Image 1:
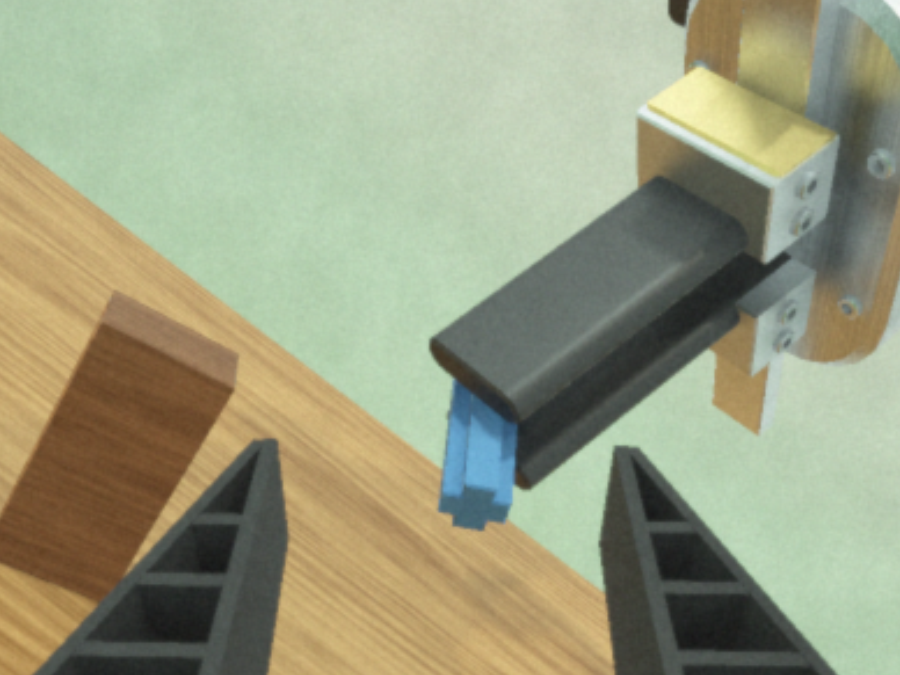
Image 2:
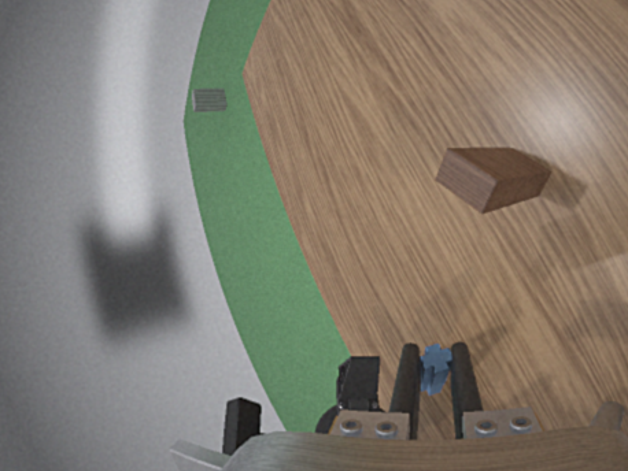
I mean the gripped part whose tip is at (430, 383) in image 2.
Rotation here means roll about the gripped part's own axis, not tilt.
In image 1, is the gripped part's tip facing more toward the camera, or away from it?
Toward
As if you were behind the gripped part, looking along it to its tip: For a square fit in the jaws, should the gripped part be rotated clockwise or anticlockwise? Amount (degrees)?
19° clockwise
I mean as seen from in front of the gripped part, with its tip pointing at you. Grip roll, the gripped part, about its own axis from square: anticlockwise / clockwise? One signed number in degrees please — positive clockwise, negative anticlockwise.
19
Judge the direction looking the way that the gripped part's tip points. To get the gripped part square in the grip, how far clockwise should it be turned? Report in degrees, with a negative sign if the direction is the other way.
19
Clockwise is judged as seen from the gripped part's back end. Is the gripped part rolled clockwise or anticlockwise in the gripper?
Anticlockwise
